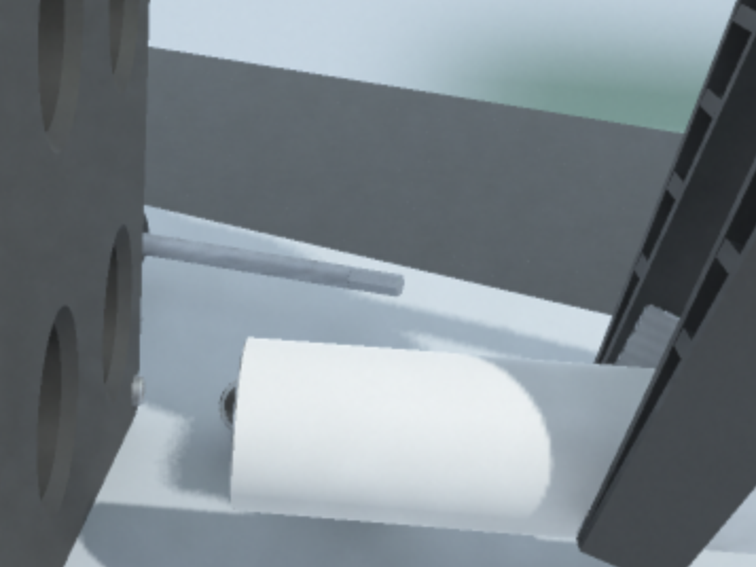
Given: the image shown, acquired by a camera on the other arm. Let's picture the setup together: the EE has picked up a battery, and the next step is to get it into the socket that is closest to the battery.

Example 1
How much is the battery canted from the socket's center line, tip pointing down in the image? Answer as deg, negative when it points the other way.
0
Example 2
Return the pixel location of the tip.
(238, 424)
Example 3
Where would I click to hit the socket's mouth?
(58, 412)
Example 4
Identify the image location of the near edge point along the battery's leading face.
(231, 423)
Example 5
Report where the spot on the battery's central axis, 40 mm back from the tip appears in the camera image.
(571, 450)
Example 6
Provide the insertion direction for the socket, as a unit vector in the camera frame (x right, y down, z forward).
[-0.99, -0.09, 0.08]
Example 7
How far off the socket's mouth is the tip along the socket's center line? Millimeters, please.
22.2 mm
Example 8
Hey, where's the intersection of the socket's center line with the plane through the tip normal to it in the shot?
(238, 427)
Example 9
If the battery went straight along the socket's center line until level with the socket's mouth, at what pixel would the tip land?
(58, 409)
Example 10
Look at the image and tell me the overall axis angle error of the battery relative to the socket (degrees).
0°
